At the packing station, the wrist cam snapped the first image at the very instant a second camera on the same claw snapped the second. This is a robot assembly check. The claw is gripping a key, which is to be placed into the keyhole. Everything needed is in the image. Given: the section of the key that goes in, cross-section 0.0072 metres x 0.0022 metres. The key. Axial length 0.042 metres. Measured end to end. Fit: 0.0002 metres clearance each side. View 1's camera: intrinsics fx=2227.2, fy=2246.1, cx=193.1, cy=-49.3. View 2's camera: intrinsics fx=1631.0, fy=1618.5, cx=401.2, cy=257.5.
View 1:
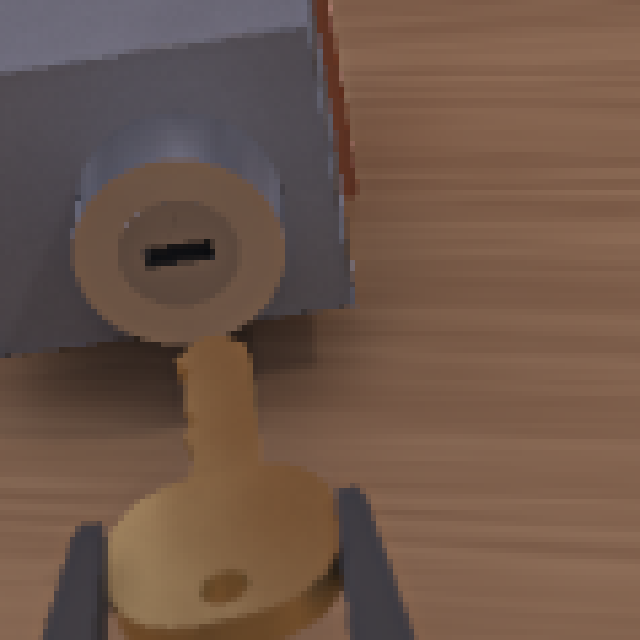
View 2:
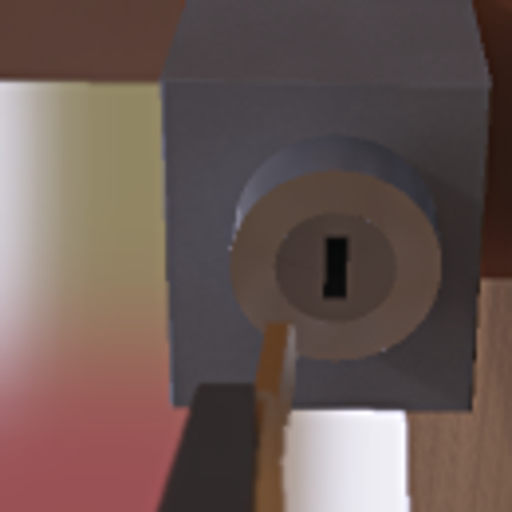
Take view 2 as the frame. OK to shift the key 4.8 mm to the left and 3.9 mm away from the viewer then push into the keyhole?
No. That move goes the wrong way. Tilt the key's back end 2° to the right, pivoting on its tip. Turn it 4° clockwise, as seen from its back end. Move the key 4.8 mm to the right and 3.9 mm away from the viewer. Then push it straight in.
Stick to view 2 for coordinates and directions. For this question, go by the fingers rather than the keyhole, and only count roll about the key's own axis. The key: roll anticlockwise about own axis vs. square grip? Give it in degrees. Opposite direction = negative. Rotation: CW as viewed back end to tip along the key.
4
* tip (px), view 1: [211, 346]
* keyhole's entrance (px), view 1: [178, 253]
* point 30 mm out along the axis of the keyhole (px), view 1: [177, 422]
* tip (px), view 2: [283, 343]
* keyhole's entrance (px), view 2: [335, 268]
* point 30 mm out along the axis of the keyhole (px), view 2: [332, 407]
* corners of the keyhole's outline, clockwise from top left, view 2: [324, 236], [348, 236], [346, 299], [323, 299]
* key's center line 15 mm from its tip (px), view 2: [270, 420]
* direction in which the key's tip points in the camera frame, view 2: [0.01, -0.39, 0.92]
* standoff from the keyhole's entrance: 25.2 mm
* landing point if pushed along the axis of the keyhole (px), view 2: [292, 233]
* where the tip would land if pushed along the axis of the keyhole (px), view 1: [209, 210]
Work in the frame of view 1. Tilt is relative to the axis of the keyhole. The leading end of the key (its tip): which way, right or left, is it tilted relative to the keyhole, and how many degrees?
Left, 2°
